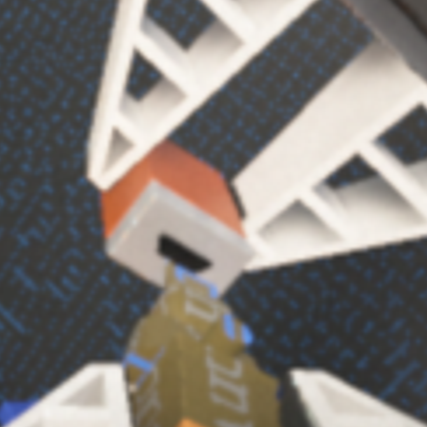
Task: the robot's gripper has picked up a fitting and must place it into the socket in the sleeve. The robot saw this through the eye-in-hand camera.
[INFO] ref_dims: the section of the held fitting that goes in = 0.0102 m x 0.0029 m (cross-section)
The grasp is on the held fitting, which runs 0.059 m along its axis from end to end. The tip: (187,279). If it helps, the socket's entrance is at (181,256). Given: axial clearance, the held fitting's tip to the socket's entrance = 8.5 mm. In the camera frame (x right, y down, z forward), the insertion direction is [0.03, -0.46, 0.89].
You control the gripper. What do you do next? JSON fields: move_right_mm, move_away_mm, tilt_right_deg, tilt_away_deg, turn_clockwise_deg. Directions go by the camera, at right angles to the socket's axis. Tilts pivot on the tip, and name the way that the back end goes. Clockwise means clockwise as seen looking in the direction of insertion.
{"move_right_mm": 0.1, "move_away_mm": -0.2, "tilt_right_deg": 5, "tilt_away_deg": -2, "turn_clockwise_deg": 5}

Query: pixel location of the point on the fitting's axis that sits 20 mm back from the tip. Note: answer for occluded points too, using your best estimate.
(193,347)

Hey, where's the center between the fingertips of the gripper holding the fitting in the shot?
(199,420)

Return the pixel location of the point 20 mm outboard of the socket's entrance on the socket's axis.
(196,311)

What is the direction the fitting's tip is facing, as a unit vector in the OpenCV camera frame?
[0.10, -0.50, 0.86]

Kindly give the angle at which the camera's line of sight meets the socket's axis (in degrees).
27°

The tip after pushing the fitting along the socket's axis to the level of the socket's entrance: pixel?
(181,257)

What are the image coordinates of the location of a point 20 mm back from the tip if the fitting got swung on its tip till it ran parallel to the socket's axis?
(203,341)

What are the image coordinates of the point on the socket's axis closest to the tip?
(187,278)
